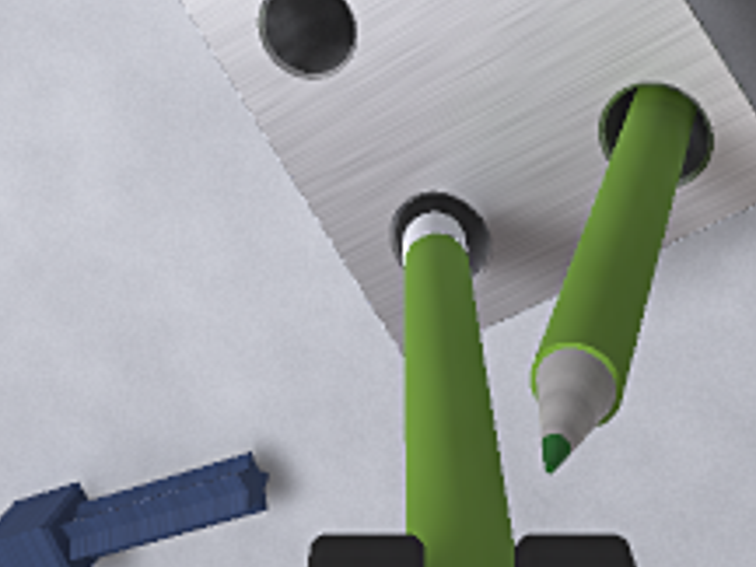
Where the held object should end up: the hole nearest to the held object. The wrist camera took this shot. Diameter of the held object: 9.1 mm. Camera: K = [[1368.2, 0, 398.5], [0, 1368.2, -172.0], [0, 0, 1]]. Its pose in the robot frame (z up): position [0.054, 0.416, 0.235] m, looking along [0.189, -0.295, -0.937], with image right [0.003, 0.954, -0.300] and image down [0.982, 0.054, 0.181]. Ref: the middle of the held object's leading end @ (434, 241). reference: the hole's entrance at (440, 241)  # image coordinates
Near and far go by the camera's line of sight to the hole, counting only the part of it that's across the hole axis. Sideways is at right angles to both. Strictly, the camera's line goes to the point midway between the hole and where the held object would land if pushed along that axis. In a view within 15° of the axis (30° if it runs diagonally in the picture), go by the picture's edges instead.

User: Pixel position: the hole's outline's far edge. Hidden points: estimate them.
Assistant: (419, 277)

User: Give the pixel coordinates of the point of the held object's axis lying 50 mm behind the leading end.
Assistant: (445, 379)

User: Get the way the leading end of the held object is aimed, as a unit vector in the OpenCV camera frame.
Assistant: [0.00, 0.00, 1.00]

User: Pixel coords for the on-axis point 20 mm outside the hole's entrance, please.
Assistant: (399, 310)

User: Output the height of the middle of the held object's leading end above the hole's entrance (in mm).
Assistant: 3 mm

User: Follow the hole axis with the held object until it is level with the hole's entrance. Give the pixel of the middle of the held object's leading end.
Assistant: (439, 232)

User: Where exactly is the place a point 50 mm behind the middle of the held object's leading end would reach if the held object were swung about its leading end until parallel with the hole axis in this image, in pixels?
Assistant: (310, 448)

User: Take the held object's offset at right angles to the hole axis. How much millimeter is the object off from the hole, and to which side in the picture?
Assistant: 1 mm to the left

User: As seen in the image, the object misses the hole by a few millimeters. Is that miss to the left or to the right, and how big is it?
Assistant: To the left, 1 mm

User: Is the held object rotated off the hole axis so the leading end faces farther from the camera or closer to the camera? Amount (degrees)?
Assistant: farther, 18 degrees

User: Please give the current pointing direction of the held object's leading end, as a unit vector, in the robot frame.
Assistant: [0.19, -0.30, -0.94]

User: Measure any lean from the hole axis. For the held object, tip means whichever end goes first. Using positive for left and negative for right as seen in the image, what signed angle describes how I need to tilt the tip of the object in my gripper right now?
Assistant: -10°

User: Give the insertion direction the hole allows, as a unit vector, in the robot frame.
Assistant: [0.00, 0.00, -1.00]

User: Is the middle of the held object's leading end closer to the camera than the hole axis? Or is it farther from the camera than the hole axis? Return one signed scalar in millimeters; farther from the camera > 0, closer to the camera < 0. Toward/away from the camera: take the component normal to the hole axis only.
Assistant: -1

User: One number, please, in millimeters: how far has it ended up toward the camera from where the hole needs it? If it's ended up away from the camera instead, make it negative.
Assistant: +1 mm

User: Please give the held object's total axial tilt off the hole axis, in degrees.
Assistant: 21 degrees

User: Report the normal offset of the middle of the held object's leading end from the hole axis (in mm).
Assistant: 1 mm
